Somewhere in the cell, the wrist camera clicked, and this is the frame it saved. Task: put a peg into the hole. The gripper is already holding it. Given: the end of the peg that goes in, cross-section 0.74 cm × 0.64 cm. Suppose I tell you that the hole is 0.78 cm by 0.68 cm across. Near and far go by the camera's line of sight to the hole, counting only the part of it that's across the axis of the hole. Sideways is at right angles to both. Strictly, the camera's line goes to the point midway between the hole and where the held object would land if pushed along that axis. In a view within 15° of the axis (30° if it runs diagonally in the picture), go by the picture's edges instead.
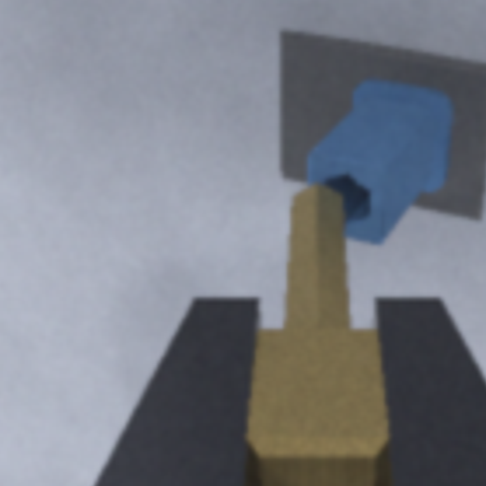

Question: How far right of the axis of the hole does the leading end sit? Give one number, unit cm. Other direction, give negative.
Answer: -0.2

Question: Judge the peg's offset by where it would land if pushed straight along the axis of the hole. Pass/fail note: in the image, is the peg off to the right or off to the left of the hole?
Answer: Off to the left

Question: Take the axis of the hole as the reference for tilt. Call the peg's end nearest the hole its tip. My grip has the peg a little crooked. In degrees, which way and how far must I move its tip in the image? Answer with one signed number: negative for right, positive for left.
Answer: -13.6°

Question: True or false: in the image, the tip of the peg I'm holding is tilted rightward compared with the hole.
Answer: False

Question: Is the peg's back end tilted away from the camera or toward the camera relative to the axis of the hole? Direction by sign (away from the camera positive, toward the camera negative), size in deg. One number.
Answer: -21.4

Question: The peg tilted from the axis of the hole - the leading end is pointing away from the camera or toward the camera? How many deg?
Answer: Away, 21.4°
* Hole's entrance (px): (345, 200)
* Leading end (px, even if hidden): (317, 208)
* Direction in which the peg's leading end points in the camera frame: [-0.02, -0.50, 0.87]
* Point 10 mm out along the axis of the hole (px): (315, 235)
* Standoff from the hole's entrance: 0.6 cm
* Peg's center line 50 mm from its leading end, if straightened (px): (106, 453)
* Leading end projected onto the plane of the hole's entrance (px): (336, 186)
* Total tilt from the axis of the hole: 25.2°
